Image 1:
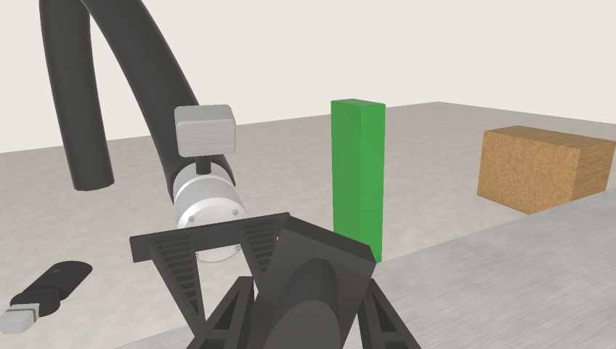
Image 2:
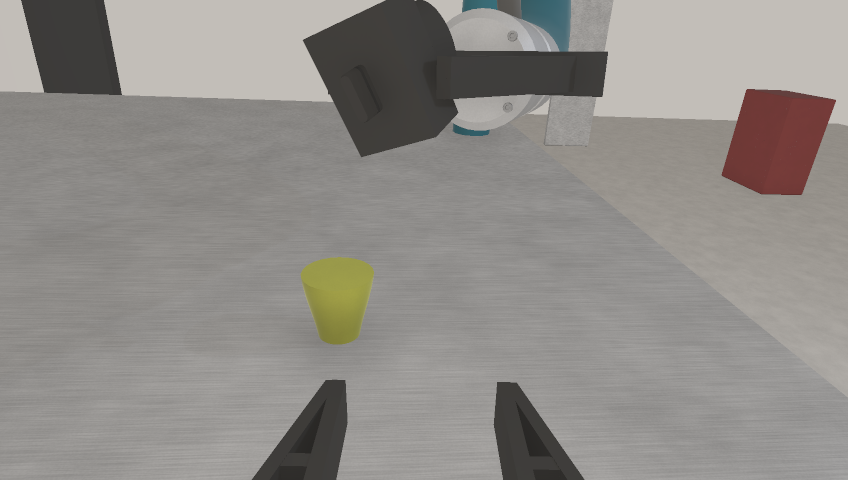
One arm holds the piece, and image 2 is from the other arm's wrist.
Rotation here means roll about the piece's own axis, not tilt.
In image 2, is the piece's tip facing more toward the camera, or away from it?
Toward
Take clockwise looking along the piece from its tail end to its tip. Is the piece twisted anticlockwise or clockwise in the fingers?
Clockwise
